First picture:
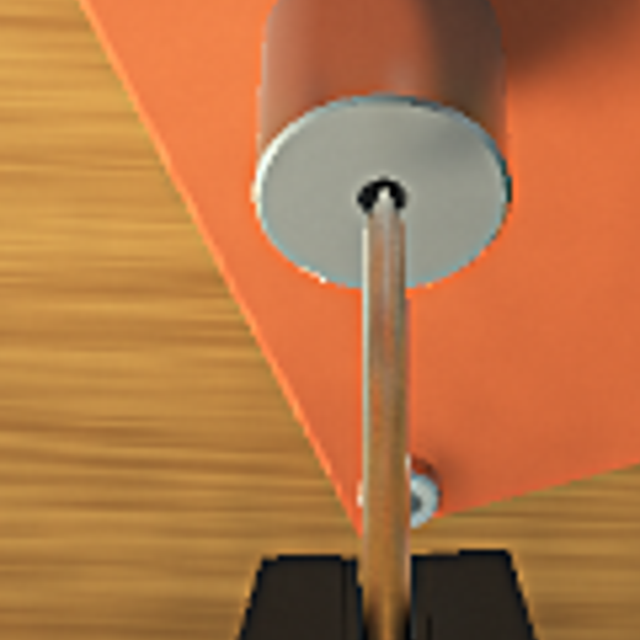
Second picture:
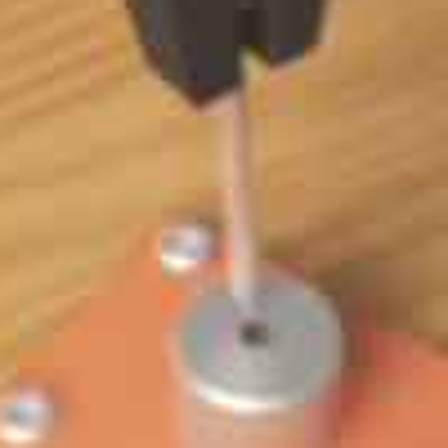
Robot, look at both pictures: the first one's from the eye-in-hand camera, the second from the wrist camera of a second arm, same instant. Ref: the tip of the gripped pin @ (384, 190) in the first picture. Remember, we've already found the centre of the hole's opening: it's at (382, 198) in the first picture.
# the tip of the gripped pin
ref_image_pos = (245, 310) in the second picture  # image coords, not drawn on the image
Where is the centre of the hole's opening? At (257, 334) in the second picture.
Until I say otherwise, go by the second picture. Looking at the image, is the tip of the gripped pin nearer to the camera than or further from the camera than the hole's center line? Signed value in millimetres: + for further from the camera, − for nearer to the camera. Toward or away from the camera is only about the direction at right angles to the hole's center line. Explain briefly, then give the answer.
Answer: The second picture: tip at (245, 310), hole at (257, 334)
The first picture: tip at (384, 190), hole at (382, 198)
Let g be the gap along the axis, d the offset away from the second picture's camera, and s the offset to the right in the second picture
s ≈ -1.1 mm
In the second picture it looks 2.3 mm out along the axis: 0.61 g + 0.79 d = 2.3
In the first picture it looks -0.5 mm out along the axis: 0.68 g - 0.6 d + 0.42 s = -0.5
Solving: g = 1.5 mm, d = 1.8 mm
=> 1.8
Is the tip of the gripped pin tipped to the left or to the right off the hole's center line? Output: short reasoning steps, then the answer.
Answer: Tip at (245, 310)
20 mm back along its center line: (236, 166)
If it were straight, that would be at (245, 175)
The difference has a component of 9.4 px to the left
At about 10.76 px/mm, that's 9.4 / 10.76 = 0.9 mm
Its tail end leans asin(0.9 / 20) = 3° that way, so its tip points to the right
=> Right
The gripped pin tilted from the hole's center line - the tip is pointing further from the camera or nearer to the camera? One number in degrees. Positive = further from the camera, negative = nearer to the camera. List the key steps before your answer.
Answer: If it were straight, the gripped pin would be seen about 38° from end-on
It's seen about 42° from end-on
Its tail end leans 42 - 38 = 4° further from the camera, so its tip points nearer to the camera
=> -4
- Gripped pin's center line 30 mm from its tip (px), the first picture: (386, 543)
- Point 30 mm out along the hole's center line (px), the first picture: (384, 578)
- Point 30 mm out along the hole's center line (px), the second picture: (258, 127)
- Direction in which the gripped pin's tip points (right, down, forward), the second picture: [0.06, 0.76, 0.65]
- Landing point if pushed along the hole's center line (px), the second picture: (245, 320)
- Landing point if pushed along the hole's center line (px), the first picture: (384, 174)
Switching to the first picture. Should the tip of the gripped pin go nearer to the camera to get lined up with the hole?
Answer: No
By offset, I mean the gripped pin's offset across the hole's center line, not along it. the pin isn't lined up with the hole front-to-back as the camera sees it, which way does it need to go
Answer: back, away from the camera
